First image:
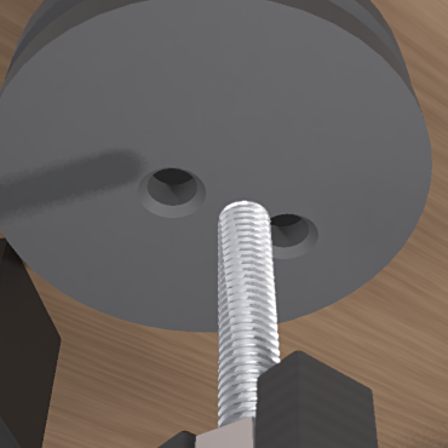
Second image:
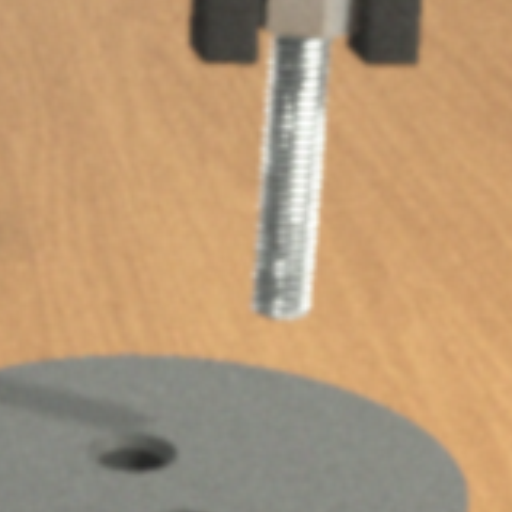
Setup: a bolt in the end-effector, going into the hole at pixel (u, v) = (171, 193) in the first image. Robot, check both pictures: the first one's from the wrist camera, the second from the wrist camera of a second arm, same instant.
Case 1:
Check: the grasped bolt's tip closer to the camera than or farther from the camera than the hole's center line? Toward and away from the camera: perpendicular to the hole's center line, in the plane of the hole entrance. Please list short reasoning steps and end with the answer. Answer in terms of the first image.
The first image: leading end at (244, 218), hole at (171, 193)
The second image: leading end at (279, 310), hole at (131, 451)
Let g be the gap along the axis, d the offset away from the first image's camera, and s the offset to the right in the first image
s ≈ 12.1 mm
In the first image it looks 3.3 mm out along the axis: 0.67 g + 0.74 d - 0.05 s = 3.3
In the second image it looks 19.8 mm out along the axis: 0.91 g - 0.29 d - 0.3 s = 19.8
Solving: g = 21.3 mm, d = -14.0 mm
=> Closer

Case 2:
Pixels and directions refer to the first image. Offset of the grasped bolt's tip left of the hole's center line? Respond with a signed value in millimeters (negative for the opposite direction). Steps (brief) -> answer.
Leading end at (244, 218), hole at (171, 193)
Gap along the axis ≈ 21.3 mm
Pushed straight in, it lands at (240, 133)
Its miss has a component of 67.6 px right
Scale that way ≈ 5.6 px/mm
Offset = 67.6 / 5.6 = 12.1 mm
=> -12.1

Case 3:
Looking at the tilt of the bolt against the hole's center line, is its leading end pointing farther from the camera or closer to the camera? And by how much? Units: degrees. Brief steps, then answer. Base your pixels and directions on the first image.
If it were straight, the bolt would be seen about 44° from end-on
It's seen about 43° from end-on
Its back end leans 44 - 43 = 1° closer to the camera, so its leading end points farther from the camera
=> 1° farther
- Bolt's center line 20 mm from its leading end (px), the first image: (247, 321)
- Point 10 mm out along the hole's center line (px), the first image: (169, 231)
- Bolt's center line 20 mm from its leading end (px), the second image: (291, 167)
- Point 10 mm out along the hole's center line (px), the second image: (135, 384)
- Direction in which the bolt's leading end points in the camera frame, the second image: [-0.10, 0.93, 0.35]
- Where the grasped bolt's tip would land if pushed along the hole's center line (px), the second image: (268, 454)

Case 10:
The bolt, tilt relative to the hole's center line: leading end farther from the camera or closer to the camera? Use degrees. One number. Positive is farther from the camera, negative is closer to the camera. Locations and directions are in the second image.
-1

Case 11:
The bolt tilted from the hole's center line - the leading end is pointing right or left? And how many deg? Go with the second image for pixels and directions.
0°
